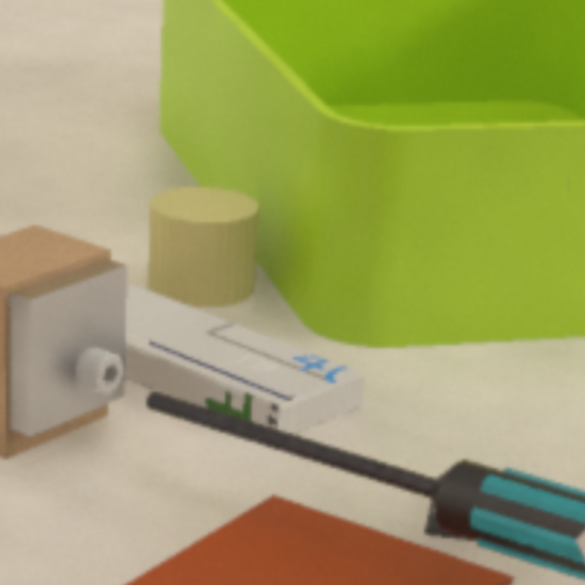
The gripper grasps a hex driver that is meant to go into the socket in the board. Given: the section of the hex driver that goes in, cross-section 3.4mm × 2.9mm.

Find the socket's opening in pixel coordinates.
(110, 374)
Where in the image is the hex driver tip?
(150, 400)
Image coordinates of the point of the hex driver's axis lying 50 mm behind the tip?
(384, 473)
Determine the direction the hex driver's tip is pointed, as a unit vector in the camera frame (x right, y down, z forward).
[-0.78, -0.32, 0.53]
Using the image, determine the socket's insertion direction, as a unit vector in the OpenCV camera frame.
[-0.78, -0.37, 0.51]
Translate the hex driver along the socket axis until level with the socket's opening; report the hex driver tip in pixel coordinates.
(97, 380)
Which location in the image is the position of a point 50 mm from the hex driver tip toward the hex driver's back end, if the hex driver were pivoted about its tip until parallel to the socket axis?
(383, 488)
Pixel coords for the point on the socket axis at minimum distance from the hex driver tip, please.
(163, 394)
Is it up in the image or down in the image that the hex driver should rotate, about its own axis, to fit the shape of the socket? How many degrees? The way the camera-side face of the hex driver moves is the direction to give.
Hard to tell from this view: probably between 13 deg up and 46 deg down. I'd look again from closer, or from another side.
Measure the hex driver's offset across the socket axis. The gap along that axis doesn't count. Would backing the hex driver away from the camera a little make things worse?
No
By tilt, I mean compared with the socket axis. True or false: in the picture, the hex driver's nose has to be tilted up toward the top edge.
True
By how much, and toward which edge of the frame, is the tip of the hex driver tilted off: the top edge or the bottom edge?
3° toward the bottom edge
